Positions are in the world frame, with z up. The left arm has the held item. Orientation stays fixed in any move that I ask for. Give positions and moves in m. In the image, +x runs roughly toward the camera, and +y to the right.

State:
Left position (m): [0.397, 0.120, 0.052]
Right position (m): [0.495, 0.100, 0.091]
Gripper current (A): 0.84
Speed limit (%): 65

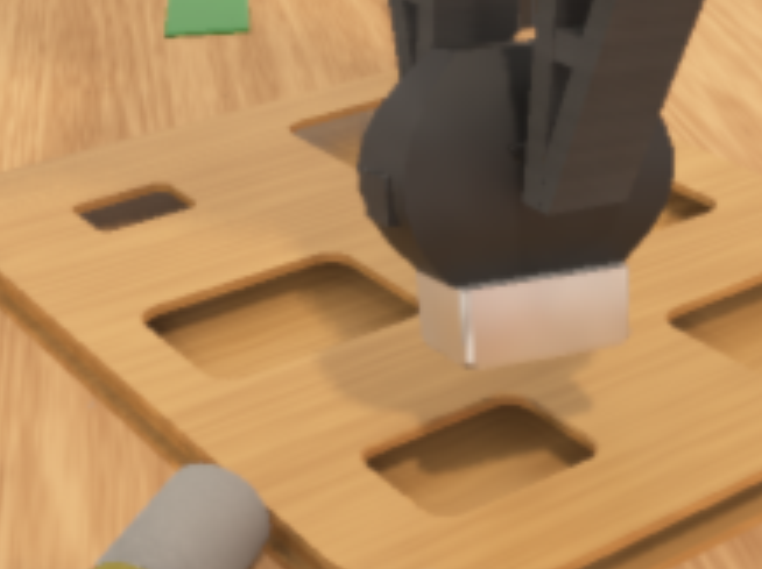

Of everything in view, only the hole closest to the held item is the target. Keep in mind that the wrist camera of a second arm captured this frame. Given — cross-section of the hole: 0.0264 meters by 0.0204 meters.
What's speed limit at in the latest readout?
65%
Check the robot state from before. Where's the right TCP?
[0.495, 0.100, 0.091]
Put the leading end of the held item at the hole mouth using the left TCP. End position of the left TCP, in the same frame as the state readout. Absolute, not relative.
[0.402, 0.113, 0.039]
